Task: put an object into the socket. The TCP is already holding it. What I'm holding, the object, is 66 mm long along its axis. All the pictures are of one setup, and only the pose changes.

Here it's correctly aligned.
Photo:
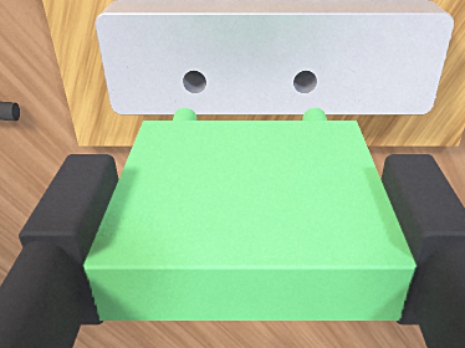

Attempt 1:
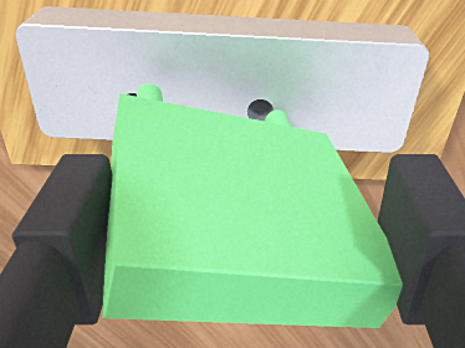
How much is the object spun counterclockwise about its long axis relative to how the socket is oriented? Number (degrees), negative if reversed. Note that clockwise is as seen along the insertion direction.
-15

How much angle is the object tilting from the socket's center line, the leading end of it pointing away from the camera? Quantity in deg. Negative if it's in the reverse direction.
-1

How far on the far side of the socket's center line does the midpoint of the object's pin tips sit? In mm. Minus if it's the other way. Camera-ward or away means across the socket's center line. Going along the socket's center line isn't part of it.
-3.6
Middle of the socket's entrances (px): (197, 108)
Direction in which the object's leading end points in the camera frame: [-0.18, -0.66, 0.73]

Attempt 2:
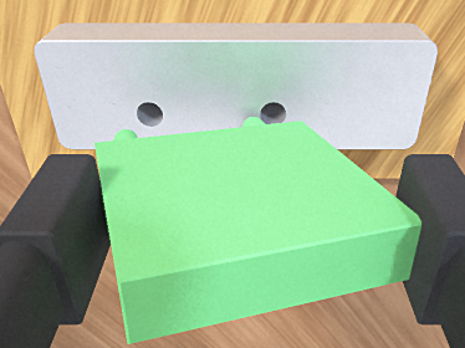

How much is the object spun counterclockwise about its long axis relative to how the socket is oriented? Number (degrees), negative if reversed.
-2

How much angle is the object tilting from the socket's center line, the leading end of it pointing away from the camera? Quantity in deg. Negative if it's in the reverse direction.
9

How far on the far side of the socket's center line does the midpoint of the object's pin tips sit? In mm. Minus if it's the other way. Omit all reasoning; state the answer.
2.9
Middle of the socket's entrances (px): (211, 114)
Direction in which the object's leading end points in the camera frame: [-0.33, -0.50, 0.80]

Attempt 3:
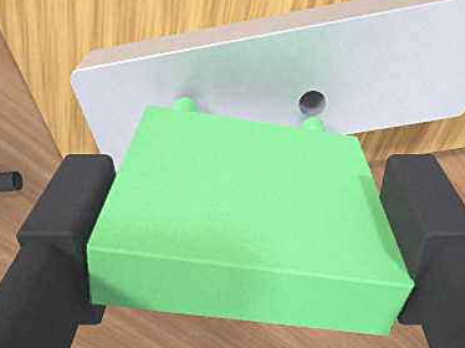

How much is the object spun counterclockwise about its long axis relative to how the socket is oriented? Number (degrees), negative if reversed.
-20

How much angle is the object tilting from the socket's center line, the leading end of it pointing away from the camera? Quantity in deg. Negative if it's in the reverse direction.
0

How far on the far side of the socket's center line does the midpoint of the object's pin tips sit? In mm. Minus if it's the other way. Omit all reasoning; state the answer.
-0.5
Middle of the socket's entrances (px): (249, 114)
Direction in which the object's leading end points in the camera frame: [0.00, -0.61, 0.80]

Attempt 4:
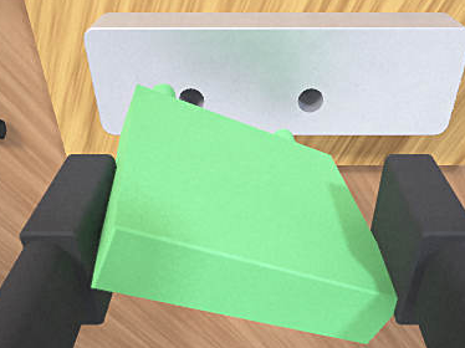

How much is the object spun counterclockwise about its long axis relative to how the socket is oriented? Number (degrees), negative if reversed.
-25

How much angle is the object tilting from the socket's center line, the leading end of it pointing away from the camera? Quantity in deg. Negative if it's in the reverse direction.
0

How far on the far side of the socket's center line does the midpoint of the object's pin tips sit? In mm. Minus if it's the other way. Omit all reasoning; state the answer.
-0.1
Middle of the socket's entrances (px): (251, 100)
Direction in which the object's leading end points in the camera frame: [-0.13, -0.60, 0.79]

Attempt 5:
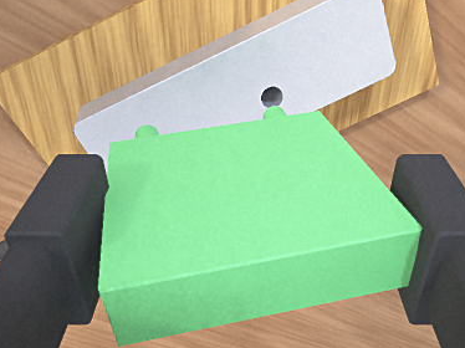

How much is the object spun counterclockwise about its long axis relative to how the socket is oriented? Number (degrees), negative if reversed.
-19

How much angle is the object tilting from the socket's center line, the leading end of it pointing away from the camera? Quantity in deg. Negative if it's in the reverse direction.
-1

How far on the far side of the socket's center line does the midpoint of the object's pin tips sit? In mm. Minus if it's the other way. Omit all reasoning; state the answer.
-11.4
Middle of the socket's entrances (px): (224, 120)
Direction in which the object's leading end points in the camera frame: [-0.21, -0.56, 0.80]

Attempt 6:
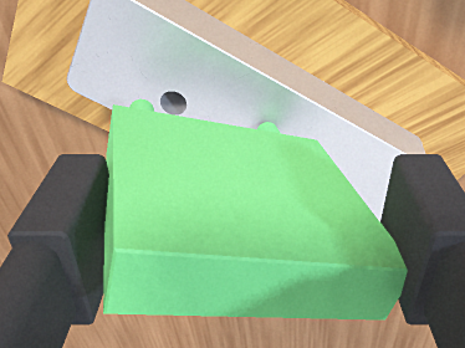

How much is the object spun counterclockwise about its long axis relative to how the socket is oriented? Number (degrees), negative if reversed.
12

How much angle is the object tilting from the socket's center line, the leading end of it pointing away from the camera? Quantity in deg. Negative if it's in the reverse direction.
11

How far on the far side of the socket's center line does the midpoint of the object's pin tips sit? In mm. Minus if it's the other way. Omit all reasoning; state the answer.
-5.3
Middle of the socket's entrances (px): (229, 131)
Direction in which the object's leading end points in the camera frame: [-0.23, -0.58, 0.78]

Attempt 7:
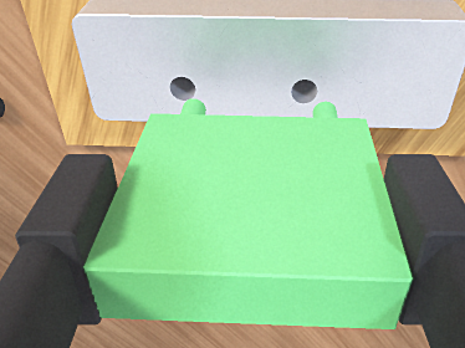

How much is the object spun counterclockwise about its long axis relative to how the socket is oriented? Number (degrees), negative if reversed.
0

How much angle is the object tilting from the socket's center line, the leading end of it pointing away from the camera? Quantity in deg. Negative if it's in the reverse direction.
2

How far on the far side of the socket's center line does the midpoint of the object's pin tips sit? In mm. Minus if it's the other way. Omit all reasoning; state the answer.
-0.5
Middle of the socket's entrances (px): (243, 90)
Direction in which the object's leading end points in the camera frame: [0.05, -0.65, 0.76]
